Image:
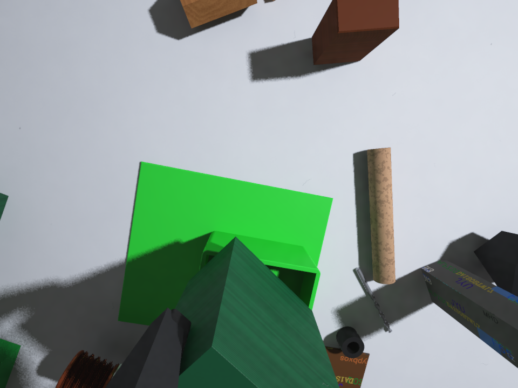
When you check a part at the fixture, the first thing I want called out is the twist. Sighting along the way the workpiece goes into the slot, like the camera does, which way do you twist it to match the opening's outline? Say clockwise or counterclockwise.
counterclockwise
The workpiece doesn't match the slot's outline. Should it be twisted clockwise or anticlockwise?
anticlockwise
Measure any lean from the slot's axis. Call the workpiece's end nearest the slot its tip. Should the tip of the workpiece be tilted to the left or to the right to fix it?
The tip should be tilted to the left.
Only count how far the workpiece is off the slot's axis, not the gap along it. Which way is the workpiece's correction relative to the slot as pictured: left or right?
Right
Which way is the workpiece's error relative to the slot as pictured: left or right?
Left
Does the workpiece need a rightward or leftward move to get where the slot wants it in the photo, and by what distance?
Rightward, 2.4 mm
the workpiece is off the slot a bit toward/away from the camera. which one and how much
toward, 2.3 mm
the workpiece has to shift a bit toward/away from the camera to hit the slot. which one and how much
away, 2.3 mm
